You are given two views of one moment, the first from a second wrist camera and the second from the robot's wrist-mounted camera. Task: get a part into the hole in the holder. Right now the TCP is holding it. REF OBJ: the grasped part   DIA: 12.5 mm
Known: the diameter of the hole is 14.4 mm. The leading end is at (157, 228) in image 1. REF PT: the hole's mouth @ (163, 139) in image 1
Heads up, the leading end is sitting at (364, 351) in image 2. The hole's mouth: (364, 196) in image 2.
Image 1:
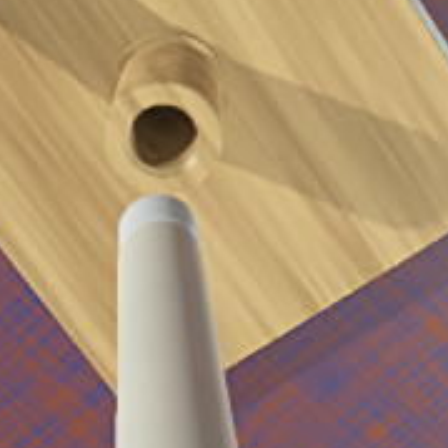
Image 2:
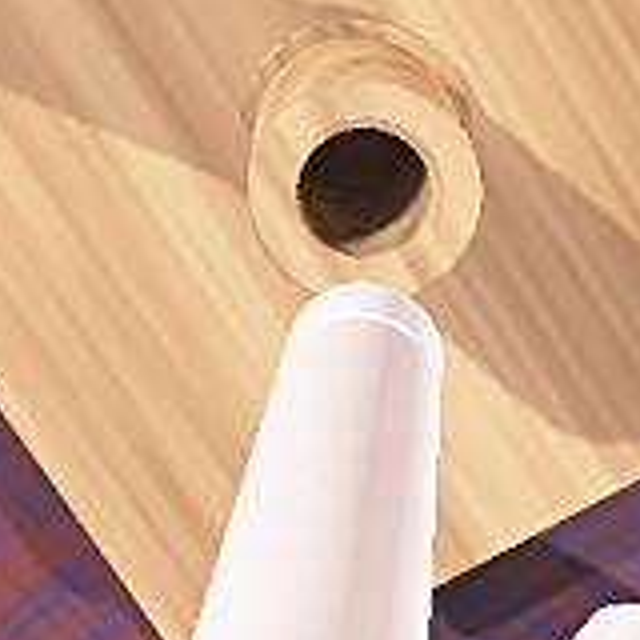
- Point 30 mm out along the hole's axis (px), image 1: (153, 205)
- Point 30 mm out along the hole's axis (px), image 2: (377, 281)
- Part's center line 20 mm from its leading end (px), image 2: (347, 446)
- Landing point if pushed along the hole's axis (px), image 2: (348, 215)
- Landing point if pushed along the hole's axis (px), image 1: (170, 129)

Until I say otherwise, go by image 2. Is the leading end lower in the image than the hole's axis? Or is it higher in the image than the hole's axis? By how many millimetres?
2.2 mm lower

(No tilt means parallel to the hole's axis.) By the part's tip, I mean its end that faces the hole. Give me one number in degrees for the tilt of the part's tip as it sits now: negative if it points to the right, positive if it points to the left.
-6°

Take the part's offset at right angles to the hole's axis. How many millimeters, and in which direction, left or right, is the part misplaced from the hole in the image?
1.5 mm, left

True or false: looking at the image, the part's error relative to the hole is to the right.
False
